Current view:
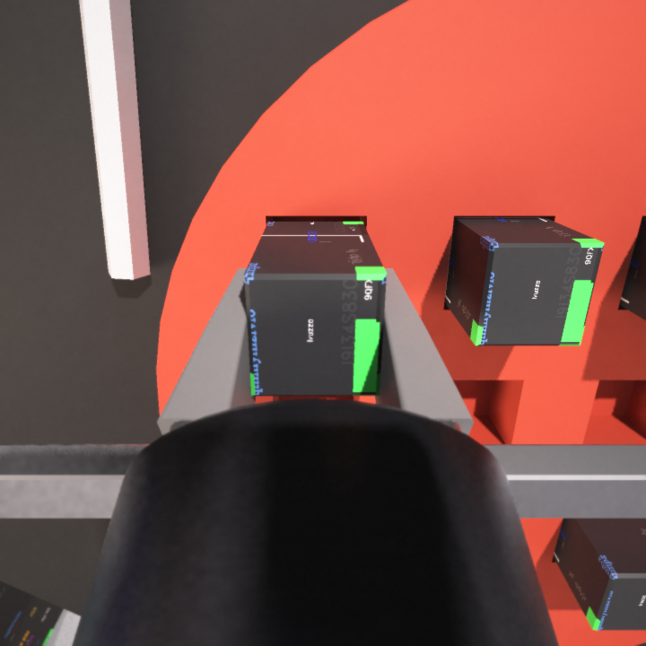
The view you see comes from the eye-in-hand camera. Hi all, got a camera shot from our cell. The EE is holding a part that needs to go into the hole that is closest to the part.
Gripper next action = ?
It's lined up and straight, so slide it straight in.

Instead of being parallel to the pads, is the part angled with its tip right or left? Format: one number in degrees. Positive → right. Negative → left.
0
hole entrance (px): (316, 264)
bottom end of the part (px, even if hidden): (315, 266)
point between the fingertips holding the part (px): (315, 294)
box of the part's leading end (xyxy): [271, 224, 359, 305]
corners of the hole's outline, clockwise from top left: (265, 215), (367, 215), (363, 310), (269, 310)
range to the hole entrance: 13.8 cm
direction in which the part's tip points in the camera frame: [0.00, -0.38, 0.92]
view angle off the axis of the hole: 16°
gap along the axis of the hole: 1.3 mm
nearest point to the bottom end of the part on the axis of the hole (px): (316, 266)
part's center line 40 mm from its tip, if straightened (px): (315, 320)
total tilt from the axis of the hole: 0°
